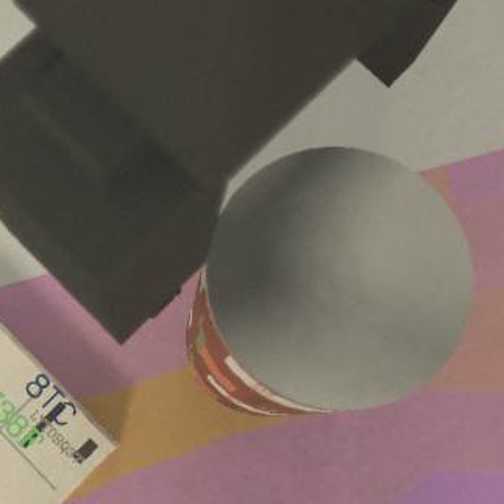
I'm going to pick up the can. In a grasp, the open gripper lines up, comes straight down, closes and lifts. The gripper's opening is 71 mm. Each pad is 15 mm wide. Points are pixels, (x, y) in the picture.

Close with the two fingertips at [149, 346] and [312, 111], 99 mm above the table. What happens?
It slips out as the fingers close.
